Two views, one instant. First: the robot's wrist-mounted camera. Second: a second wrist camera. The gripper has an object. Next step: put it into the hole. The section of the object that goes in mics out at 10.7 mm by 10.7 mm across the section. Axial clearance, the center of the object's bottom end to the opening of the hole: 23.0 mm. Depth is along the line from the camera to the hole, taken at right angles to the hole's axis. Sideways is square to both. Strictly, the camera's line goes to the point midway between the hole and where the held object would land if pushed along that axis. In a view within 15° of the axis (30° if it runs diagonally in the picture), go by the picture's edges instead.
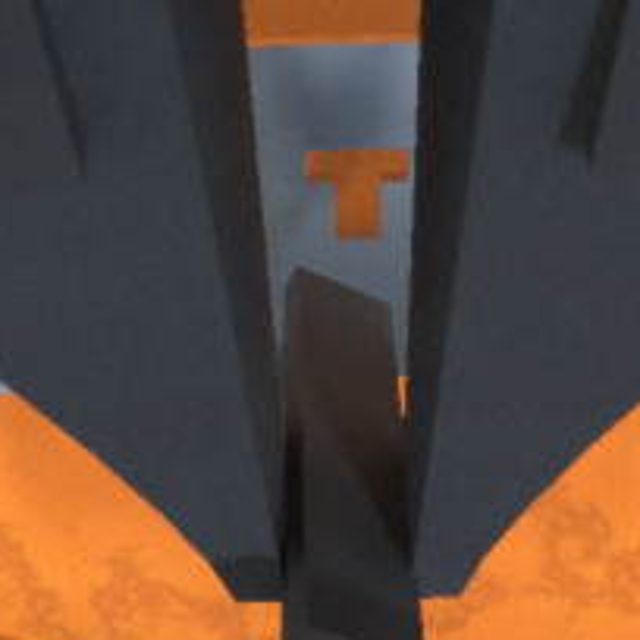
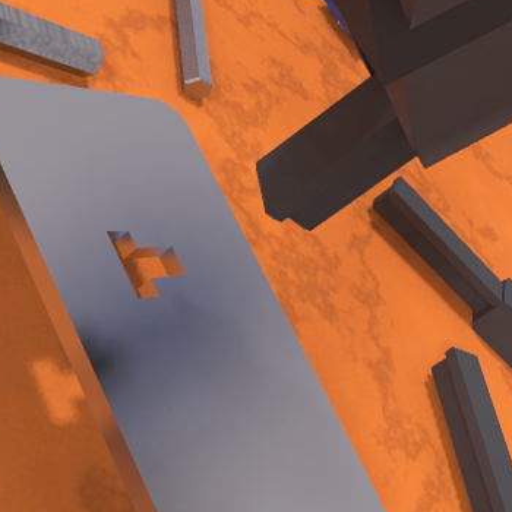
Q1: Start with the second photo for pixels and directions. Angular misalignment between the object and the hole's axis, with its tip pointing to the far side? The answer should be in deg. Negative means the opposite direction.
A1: -9
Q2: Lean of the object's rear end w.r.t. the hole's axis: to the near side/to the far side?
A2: Far side
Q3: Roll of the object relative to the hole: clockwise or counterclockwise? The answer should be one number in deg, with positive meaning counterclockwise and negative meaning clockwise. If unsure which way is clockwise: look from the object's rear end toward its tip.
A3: -30
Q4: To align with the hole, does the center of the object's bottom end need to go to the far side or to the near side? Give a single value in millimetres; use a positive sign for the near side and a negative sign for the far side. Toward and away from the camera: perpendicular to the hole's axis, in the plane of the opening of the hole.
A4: +2
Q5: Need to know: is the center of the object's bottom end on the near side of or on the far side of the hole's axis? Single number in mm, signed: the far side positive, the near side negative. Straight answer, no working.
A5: +2
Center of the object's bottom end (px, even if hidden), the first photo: x=320, y=317
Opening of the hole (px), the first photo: x=358, y=195
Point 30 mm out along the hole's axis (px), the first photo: x=365, y=310
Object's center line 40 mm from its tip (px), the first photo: x=332, y=607
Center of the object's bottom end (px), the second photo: x=281, y=207
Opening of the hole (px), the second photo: x=151, y=262
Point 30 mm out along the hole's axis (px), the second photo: x=282, y=153
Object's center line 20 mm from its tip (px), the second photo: x=388, y=129
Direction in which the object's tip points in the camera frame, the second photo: [-0.80, 0.54, 0.25]
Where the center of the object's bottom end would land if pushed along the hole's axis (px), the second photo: x=183, y=285
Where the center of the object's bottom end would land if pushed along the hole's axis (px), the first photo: x=320, y=229
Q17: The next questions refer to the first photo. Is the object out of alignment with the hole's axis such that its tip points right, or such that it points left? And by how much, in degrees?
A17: Left, 1°
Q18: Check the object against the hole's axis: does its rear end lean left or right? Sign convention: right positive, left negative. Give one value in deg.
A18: +1
